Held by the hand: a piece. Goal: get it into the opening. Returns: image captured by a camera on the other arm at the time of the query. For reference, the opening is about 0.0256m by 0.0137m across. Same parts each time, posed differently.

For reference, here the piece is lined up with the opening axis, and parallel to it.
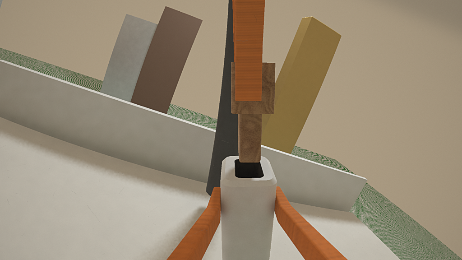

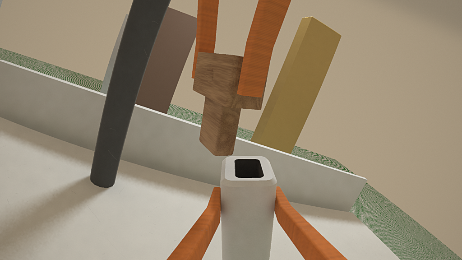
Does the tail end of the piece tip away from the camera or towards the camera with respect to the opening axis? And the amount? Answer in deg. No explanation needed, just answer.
0.4° towards
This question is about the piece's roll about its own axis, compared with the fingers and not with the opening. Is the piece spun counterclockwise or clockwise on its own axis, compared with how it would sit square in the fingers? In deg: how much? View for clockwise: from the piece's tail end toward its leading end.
3.0° clockwise
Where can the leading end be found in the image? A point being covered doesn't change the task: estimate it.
x=215, y=147
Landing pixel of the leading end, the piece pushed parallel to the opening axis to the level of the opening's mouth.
x=215, y=167
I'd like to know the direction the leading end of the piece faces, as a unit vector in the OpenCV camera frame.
[-0.17, 0.95, 0.25]

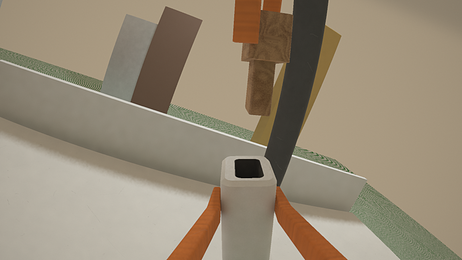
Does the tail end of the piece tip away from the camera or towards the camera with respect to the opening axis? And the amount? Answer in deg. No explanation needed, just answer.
1.5° away
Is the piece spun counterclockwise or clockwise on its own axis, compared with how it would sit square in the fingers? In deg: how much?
20.2° counterclockwise
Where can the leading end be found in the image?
x=256, y=111
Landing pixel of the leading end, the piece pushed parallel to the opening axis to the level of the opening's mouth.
x=255, y=164
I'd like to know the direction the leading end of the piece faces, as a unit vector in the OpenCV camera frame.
[-0.09, 0.97, 0.23]

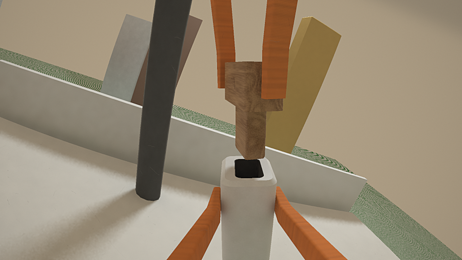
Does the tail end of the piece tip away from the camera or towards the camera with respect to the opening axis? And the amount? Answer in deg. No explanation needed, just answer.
0.0°
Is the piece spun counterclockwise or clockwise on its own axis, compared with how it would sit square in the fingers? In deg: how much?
11.0° clockwise
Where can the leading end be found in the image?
x=249, y=152
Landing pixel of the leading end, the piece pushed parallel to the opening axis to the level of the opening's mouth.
x=248, y=165
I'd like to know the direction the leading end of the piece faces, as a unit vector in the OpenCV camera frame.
[0.00, 0.97, 0.25]

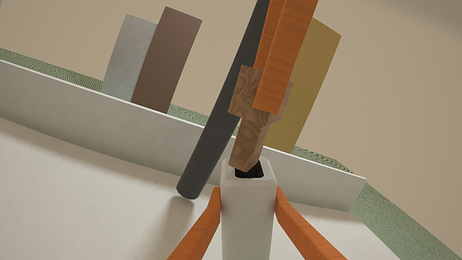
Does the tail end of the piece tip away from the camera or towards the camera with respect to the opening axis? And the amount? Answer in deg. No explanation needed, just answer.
3.0° away
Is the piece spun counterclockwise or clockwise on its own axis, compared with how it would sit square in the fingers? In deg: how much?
21.5° clockwise
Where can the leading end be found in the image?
x=243, y=163
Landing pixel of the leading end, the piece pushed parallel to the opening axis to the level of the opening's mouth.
x=243, y=169
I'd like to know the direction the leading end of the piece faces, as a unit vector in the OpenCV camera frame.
[-0.28, 0.94, 0.21]
